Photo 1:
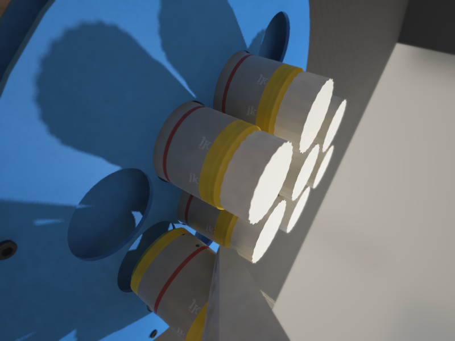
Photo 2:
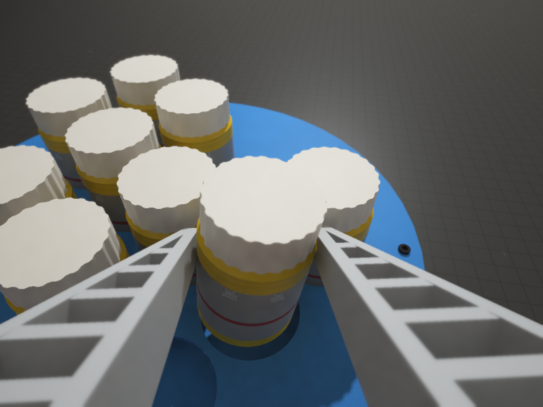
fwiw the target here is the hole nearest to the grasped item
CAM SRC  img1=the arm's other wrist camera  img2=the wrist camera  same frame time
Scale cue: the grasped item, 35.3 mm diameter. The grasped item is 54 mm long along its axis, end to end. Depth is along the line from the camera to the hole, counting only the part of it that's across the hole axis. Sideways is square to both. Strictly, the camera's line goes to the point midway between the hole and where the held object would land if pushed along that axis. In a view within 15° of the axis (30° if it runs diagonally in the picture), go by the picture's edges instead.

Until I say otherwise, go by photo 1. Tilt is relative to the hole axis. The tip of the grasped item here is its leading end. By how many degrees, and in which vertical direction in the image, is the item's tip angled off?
5° up

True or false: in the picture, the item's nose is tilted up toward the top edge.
True

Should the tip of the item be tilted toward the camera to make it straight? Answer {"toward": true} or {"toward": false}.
{"toward": false}

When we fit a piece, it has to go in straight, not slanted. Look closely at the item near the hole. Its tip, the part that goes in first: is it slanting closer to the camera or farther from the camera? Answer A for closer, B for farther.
A

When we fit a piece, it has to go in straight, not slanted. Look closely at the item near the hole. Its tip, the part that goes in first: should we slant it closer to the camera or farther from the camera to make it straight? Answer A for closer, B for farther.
B

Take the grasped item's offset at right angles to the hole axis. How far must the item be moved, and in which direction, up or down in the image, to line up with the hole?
2.0 mm down

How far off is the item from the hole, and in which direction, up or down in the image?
2.0 mm up

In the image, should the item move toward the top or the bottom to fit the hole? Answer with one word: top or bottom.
bottom
